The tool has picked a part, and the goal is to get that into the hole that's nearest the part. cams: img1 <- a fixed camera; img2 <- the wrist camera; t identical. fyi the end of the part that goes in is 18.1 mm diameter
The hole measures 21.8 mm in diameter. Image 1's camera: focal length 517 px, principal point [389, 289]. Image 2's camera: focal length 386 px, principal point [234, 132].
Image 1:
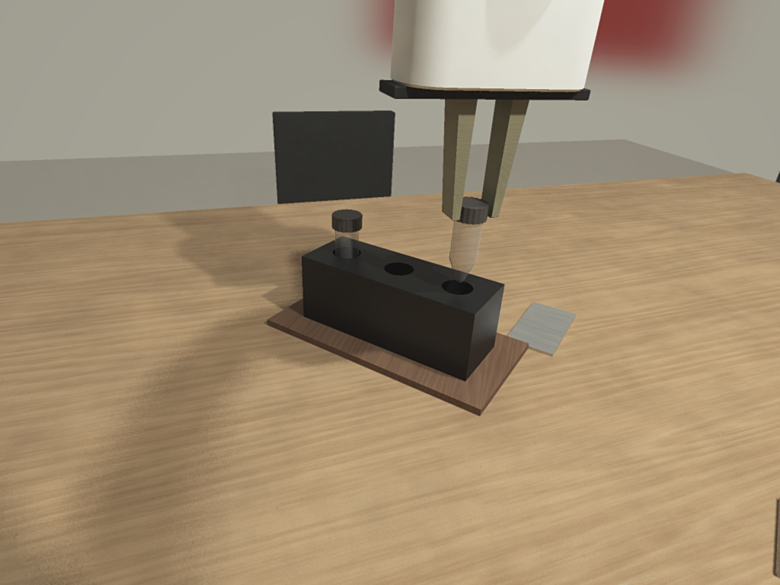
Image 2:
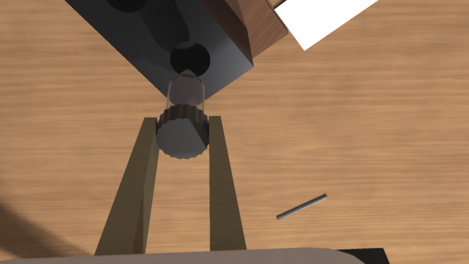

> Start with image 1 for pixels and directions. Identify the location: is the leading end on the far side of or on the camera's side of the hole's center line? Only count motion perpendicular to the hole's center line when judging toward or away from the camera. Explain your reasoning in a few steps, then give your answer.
Image 1: leading end at [459, 280], hole at [457, 287]
Image 2: leading end at [187, 73], hole at [190, 60]
Let g be the gap along the axis, d the offset away from image 1's camera, and s the offset to the right in image 1
s ≈ 1.0 mm
In image 1 it looks 4.4 mm out along the axis: 0.89 g + 0.46 d = 4.4
In image 2 it looks 6.9 mm out along the axis: 0.46 g - 0.82 d + 0.33 s = 6.9
Solving: g = 7.0 mm, d = -4.1 mm
=> Camera's side
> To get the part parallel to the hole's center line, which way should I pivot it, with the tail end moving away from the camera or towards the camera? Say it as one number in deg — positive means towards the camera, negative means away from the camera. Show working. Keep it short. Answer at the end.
If it were straight, the part would be seen about 64° from end-on
It's seen about 63° from end-on
Its tail end leans 64 - 63 = 1° towards the camera, so its leading end points away from the camera
=> -1
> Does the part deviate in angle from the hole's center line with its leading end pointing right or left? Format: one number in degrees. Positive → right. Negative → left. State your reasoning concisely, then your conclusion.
Leading end at [459, 280]
50 mm back along its center line: [469, 210]
If it were straight, that would be at [468, 209]
The difference has a component of 1.5 px right
At about 1.61 px/mm, that's 1.5 / 1.61 = 0.9 mm
Its tail end leans asin(0.9 / 50) = 1° that way, so its leading end points left
=> -1
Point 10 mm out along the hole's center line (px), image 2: [189, 69]
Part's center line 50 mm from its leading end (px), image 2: [183, 132]
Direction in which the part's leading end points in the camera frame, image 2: [-0.06, -0.63, 0.78]
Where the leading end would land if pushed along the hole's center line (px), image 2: [188, 66]
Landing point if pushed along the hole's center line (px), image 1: [458, 290]
